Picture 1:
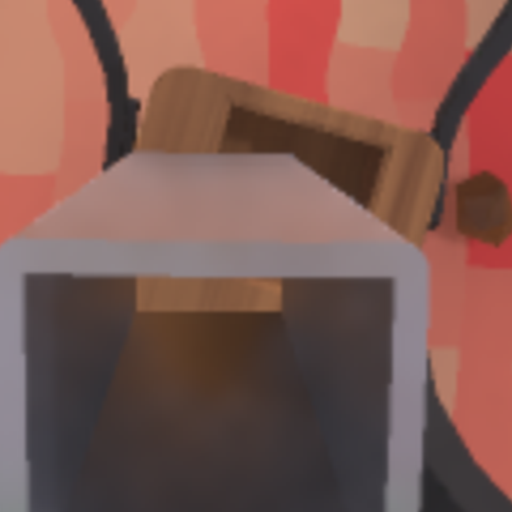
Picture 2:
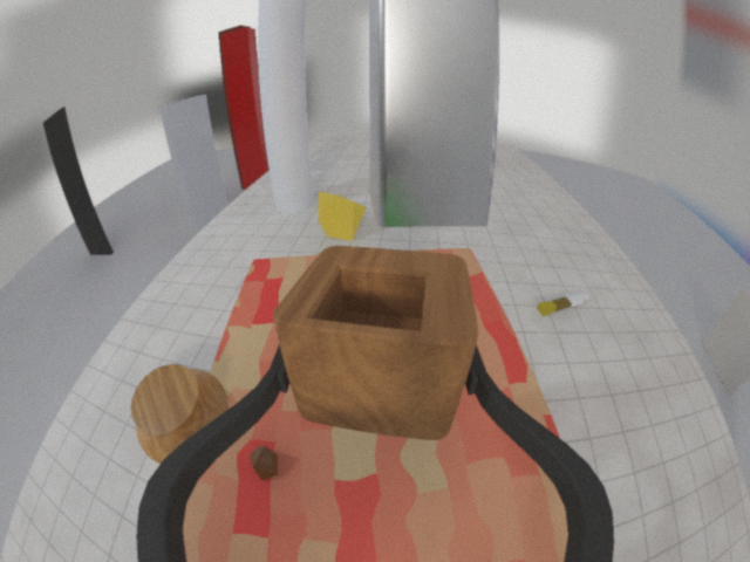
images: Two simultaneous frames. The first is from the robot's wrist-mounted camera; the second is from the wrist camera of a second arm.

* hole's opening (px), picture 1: (286, 205)
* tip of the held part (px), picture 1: (209, 240)
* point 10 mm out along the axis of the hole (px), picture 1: (290, 210)
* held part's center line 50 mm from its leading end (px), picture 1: (209, 292)
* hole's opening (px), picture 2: (374, 292)
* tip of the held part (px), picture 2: (423, 210)
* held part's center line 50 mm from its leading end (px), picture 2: (427, 42)
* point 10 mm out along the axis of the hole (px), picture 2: (374, 264)
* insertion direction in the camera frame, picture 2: [0.00, 0.87, 0.49]
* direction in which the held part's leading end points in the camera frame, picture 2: [0.00, 0.87, 0.49]
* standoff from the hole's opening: 26 mm
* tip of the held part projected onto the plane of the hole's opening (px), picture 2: (418, 284)
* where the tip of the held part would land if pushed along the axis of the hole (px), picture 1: (210, 223)
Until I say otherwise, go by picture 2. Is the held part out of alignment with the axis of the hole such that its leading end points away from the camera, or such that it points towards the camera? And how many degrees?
0°
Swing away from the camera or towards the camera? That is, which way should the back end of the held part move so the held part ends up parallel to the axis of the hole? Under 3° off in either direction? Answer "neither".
neither
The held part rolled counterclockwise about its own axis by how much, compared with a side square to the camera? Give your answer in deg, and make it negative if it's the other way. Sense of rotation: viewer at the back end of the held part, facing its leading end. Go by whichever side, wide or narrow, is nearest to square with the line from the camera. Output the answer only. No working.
15
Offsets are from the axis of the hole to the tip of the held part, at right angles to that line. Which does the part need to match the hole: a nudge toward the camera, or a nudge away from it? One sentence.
It needs a nudge toward the camera.
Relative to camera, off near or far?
Far
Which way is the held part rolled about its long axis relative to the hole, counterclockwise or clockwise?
counterclockwise
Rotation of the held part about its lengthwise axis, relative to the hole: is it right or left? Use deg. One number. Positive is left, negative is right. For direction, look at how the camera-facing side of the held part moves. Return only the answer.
-15
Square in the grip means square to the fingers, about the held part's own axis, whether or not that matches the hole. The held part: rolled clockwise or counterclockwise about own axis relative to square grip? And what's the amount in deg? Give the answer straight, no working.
0°
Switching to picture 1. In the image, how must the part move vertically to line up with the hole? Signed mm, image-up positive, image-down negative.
+4 mm
